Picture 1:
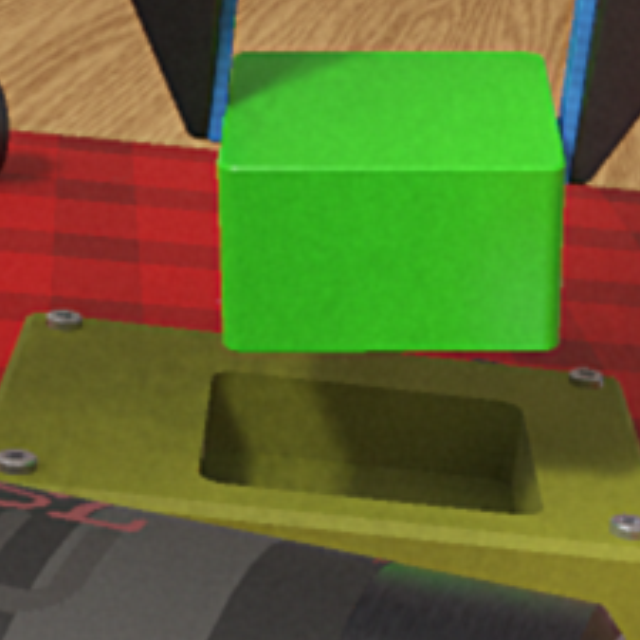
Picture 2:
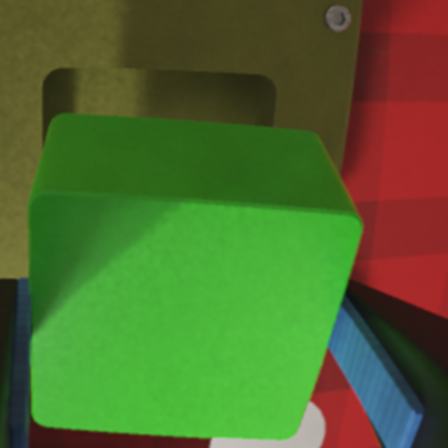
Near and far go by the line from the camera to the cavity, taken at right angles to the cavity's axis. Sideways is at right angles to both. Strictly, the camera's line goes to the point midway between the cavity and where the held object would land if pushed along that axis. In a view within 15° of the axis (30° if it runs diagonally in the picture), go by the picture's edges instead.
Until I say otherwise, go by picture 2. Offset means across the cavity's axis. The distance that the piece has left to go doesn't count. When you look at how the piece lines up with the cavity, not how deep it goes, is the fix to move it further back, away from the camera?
No
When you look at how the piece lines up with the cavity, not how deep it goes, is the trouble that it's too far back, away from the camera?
Yes
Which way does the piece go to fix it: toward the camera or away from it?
Toward the camera, 1.0 mm.
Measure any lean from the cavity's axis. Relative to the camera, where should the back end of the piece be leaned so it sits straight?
Toward the camera
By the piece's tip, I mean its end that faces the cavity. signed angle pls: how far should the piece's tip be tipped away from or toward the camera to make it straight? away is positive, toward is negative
+4°
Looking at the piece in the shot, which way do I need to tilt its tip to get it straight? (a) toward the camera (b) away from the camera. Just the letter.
b
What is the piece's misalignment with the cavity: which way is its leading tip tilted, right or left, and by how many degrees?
Right, 10 degrees
